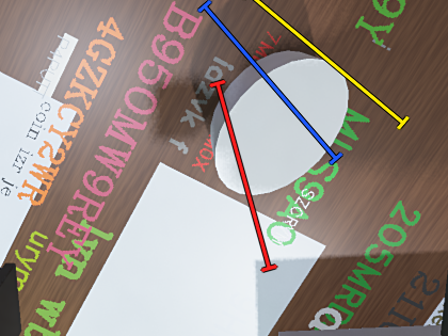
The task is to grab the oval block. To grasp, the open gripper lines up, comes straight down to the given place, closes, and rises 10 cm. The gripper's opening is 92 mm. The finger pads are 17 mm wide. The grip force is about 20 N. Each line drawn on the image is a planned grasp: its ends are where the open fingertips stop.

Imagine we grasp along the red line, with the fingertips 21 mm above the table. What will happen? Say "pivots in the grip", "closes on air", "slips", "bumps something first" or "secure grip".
slips
